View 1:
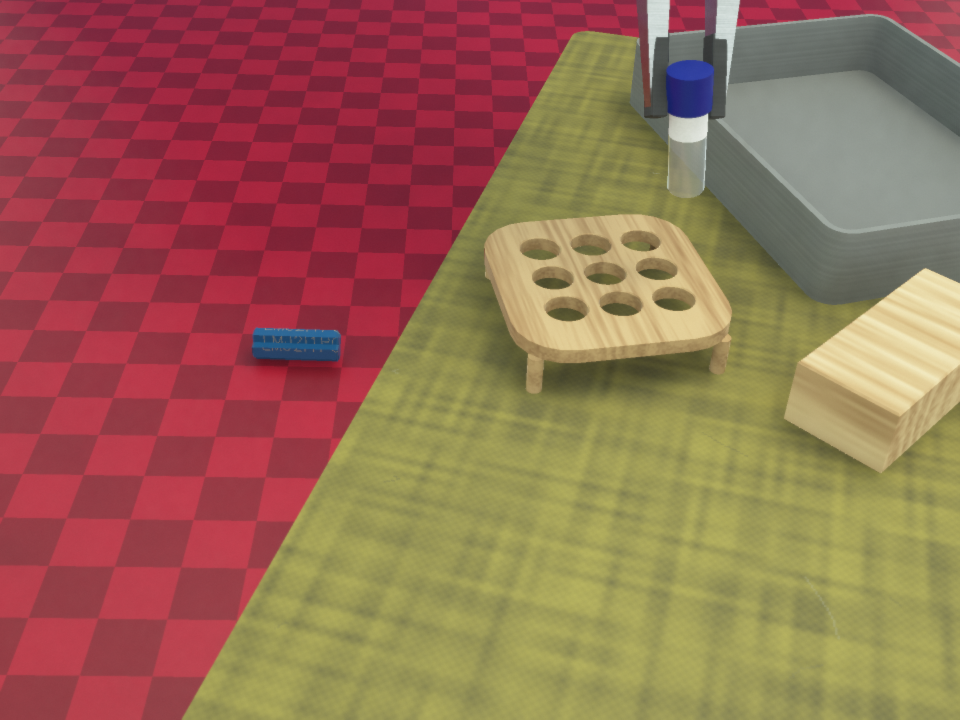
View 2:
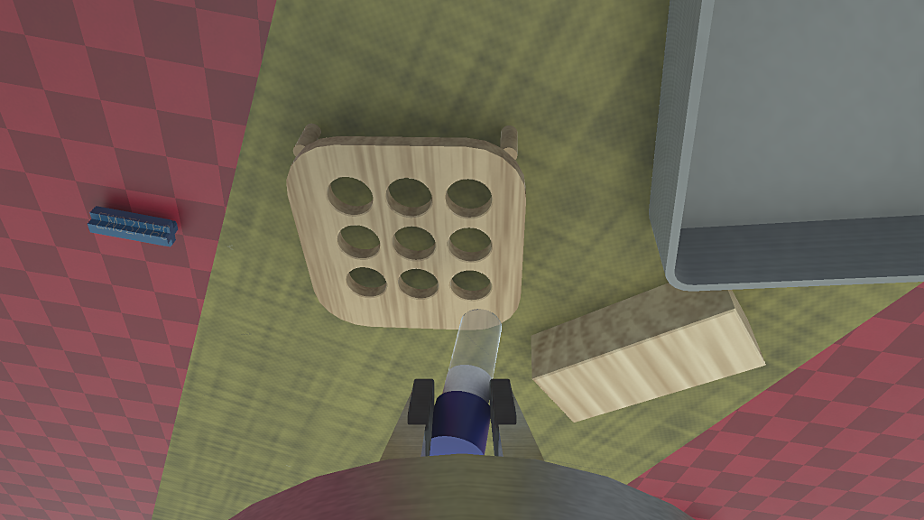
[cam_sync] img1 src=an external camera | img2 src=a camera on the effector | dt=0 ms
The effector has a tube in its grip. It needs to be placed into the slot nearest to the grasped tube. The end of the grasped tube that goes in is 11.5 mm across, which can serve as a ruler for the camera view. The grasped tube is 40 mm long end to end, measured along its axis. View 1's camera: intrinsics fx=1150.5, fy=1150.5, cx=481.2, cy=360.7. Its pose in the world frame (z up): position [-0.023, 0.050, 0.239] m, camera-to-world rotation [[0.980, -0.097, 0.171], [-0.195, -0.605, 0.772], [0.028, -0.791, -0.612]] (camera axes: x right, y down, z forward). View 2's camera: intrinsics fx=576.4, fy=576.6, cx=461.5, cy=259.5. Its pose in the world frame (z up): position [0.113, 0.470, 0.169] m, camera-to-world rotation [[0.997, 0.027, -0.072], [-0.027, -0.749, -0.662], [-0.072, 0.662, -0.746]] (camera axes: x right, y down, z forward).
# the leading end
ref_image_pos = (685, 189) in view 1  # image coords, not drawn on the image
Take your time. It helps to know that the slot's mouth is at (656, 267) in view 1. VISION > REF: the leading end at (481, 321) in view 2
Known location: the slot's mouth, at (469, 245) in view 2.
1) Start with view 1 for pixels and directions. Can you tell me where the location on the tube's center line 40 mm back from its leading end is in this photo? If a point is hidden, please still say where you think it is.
(690, 71)

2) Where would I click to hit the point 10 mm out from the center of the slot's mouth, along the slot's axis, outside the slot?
(660, 242)

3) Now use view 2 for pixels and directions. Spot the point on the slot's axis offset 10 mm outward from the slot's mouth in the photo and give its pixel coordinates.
(467, 266)

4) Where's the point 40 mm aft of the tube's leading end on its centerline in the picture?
(454, 451)

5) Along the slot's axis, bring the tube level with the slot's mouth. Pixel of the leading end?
(486, 250)

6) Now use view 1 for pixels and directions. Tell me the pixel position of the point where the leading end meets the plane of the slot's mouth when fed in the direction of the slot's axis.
(673, 269)

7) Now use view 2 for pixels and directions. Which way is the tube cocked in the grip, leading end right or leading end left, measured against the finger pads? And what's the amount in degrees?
Right, 10°

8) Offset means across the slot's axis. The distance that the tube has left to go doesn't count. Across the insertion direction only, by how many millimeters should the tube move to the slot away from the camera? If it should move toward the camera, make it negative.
-1.6 mm

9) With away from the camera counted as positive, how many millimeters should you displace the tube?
-1.6 mm

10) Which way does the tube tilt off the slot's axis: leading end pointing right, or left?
Right

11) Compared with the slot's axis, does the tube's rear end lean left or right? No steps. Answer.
Left

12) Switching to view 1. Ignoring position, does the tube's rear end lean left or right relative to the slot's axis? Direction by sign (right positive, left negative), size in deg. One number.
-6

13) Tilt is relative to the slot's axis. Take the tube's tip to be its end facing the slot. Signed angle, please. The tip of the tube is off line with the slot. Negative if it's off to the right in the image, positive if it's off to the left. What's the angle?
-6°
